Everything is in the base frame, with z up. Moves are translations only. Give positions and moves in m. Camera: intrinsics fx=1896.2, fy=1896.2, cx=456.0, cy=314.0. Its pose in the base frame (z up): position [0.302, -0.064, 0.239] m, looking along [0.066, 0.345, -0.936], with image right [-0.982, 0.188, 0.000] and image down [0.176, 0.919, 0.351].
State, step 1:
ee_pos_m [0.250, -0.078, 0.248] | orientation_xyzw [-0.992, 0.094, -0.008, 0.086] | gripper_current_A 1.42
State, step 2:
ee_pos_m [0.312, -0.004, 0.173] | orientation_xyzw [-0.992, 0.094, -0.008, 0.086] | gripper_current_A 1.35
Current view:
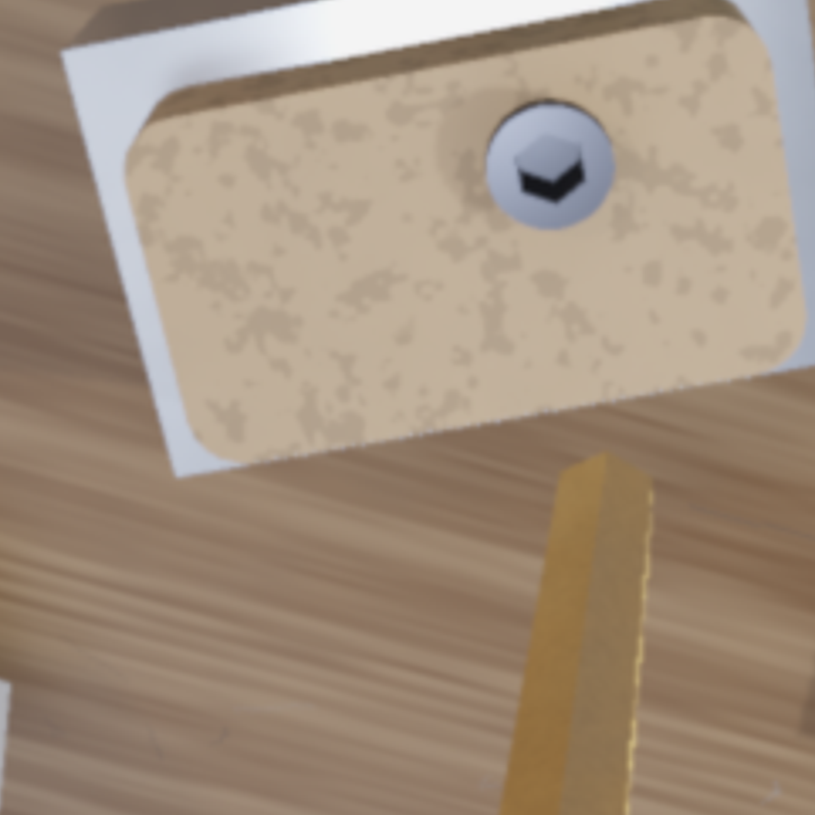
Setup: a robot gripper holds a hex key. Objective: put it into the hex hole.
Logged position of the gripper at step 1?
[0.250, -0.078, 0.248]
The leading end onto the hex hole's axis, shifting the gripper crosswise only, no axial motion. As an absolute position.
[0.312, -0.006, 0.173]
